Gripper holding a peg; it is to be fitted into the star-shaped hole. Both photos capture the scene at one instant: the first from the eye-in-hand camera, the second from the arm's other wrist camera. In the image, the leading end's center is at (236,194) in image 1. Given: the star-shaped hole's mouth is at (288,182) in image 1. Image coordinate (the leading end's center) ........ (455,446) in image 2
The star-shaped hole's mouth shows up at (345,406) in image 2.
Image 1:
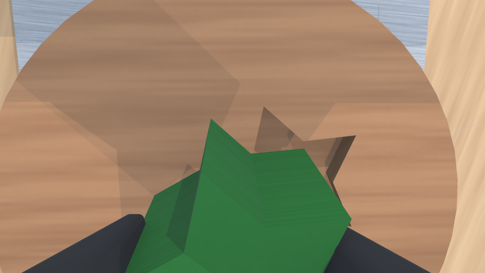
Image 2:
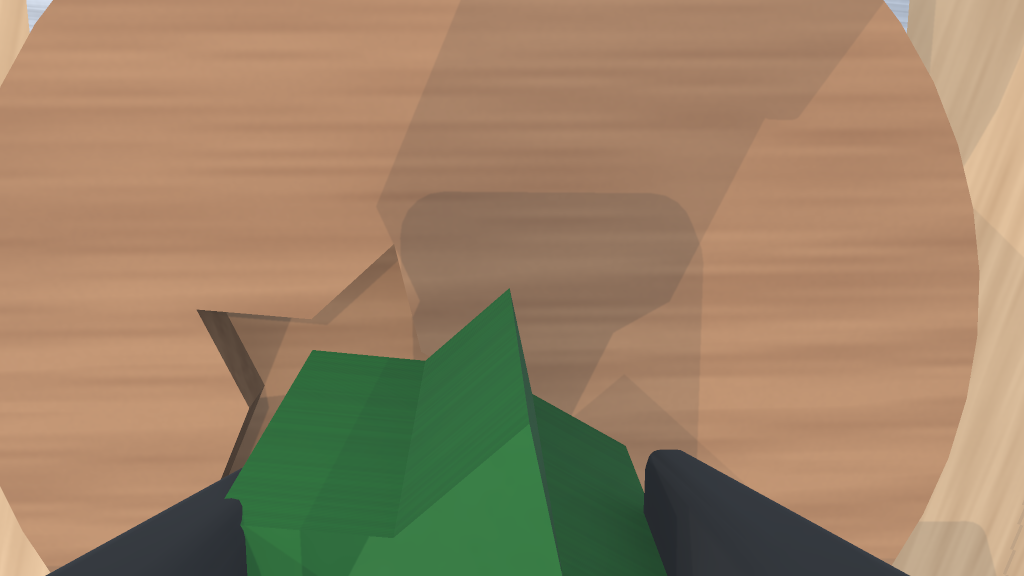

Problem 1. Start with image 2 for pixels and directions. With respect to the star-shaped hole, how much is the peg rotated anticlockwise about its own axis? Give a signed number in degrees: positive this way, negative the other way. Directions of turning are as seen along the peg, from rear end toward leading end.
-1
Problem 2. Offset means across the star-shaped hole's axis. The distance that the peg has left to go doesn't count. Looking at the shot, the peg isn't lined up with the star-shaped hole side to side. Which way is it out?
Right
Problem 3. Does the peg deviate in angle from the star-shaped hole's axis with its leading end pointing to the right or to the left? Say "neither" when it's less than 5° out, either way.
neither
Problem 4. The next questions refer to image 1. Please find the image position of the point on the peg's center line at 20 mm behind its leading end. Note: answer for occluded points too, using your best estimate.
(239,236)
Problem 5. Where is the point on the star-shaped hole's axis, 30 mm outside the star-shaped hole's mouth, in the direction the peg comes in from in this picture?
(312,240)
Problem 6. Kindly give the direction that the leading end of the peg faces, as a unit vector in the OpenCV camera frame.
[-0.04, -0.22, 0.98]
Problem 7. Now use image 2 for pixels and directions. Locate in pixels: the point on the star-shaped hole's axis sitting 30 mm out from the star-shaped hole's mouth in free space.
(294,536)
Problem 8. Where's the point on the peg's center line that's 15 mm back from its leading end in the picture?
(451,514)
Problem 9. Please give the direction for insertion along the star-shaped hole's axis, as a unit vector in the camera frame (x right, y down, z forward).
[-0.04, -0.22, 0.98]
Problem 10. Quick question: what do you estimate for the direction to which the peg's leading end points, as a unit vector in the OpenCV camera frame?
[-0.04, -0.22, 0.98]
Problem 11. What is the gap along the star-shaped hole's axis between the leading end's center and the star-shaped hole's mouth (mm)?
9.9
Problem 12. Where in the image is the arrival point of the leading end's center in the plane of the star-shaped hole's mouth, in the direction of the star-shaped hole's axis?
(457,412)
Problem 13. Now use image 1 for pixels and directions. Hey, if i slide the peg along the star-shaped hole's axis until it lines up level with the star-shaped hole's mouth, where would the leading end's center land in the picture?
(235,180)
